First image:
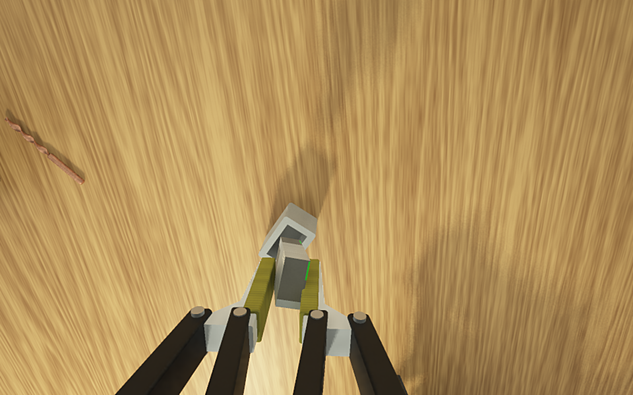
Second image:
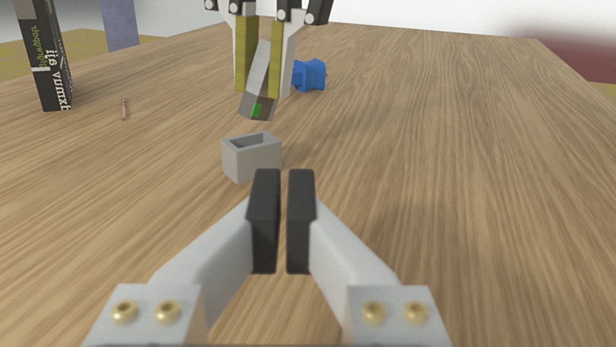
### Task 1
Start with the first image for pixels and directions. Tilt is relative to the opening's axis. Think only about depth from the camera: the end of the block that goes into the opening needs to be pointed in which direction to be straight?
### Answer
Toward the camera
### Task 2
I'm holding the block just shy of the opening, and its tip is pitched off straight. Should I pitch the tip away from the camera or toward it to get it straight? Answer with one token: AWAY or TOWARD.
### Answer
TOWARD
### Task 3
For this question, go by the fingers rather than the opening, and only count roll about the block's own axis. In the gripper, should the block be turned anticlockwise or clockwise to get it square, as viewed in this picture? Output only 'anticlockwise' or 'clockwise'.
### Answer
anticlockwise
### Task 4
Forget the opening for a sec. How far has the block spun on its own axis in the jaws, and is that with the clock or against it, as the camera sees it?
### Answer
10 degrees with the clock
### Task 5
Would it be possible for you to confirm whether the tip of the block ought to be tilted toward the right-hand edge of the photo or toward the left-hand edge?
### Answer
It ought to be tilted toward the right-hand edge.
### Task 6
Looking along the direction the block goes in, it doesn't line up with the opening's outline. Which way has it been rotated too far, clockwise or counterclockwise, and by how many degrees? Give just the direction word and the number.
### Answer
counterclockwise 21
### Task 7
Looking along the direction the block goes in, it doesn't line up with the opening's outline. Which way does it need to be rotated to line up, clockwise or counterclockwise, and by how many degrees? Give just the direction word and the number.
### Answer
clockwise 21
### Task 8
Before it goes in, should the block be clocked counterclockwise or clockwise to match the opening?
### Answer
clockwise
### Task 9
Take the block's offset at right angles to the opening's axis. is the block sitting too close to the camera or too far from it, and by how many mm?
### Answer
too close to the camera, 2 mm
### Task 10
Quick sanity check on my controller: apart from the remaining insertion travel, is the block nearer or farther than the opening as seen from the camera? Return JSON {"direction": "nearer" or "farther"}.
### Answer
{"direction": "nearer"}
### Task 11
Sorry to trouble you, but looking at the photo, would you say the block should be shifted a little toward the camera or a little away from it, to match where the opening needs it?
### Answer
away
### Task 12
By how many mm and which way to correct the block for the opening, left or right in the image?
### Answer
2 mm left
